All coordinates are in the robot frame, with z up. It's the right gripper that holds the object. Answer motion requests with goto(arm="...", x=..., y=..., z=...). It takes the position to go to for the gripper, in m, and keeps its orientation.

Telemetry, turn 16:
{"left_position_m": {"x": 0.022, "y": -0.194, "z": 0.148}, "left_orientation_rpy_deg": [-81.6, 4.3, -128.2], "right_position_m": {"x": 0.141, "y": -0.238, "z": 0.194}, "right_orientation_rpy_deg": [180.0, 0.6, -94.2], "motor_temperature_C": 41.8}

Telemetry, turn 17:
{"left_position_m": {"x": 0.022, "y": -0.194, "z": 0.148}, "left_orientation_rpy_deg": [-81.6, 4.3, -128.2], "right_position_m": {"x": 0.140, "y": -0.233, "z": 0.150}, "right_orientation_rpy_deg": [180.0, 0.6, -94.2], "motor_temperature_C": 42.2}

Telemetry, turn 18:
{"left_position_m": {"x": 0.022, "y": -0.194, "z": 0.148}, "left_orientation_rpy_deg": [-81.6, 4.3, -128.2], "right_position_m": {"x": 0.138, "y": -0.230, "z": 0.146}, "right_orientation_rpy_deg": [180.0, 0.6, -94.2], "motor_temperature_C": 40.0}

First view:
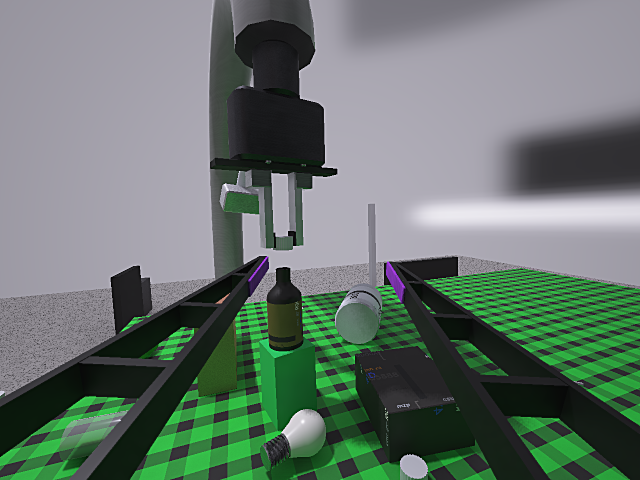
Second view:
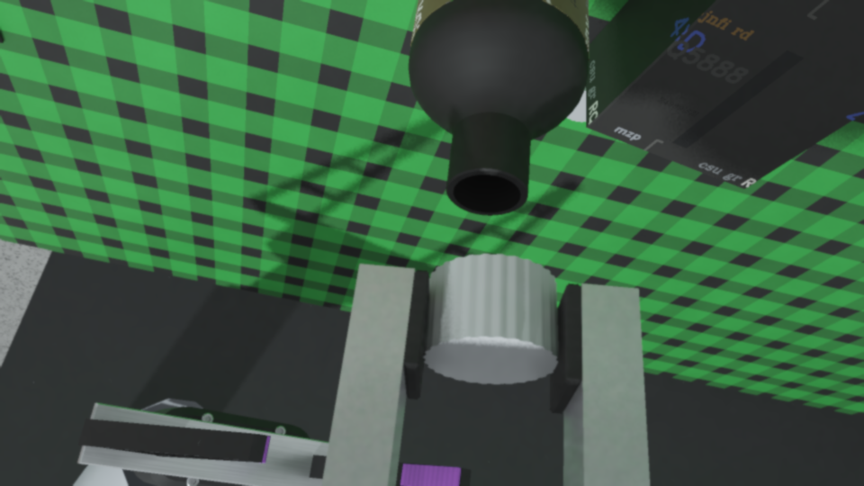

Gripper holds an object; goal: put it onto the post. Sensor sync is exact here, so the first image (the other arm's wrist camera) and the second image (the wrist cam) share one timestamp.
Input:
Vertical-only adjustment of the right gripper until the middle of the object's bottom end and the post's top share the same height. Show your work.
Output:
Now at {"x": 0.138, "y": -0.230, "z": 0.146}
Move by {"x": 0.000, "y": 0.000, "z": -0.018}
x: 0.138 + 0.000 = 0.138
y: -0.230 + 0.000 = -0.230
z: 0.146 - 0.018 = 0.128
Answer: goto(arm="right", x=0.138, y=-0.230, z=0.128)

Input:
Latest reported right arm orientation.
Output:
[180.0, 0.6, -94.2]
